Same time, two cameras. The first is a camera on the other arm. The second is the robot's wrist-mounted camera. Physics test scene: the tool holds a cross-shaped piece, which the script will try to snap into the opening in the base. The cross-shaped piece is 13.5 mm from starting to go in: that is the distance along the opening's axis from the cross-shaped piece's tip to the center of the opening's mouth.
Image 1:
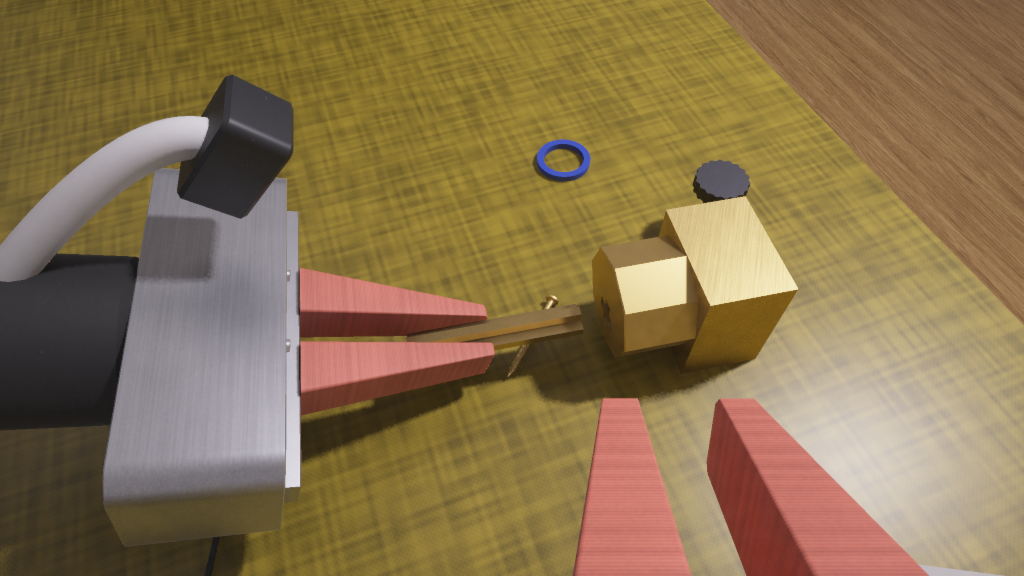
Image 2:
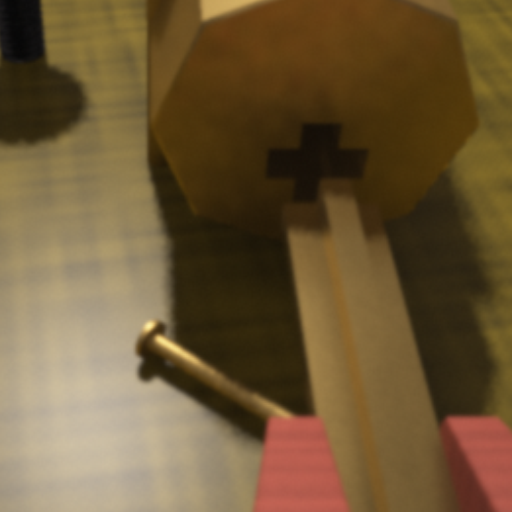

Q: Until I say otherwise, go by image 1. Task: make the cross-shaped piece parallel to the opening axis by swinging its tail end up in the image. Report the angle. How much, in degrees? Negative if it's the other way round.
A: 0

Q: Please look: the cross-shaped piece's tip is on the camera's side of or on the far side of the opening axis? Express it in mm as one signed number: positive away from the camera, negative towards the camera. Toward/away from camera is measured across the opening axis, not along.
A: -0.2

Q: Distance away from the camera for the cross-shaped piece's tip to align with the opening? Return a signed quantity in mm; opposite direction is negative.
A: 0.2

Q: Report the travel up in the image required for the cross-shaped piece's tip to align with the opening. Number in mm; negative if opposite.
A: 0.1
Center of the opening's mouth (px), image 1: (606, 313)
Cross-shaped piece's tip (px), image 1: (579, 318)
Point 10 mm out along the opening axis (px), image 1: (586, 317)
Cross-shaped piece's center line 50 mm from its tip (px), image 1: (476, 337)
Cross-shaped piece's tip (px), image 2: (328, 215)
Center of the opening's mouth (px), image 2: (316, 163)
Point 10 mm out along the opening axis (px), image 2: (324, 201)
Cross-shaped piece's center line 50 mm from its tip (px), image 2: (385, 487)
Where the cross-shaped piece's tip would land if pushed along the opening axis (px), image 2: (317, 163)
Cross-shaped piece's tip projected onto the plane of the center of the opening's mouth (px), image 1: (606, 313)

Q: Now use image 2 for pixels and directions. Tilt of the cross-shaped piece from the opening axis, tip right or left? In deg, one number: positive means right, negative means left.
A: 0

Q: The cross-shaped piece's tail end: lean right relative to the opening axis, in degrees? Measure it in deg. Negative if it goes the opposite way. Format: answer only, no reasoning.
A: 0
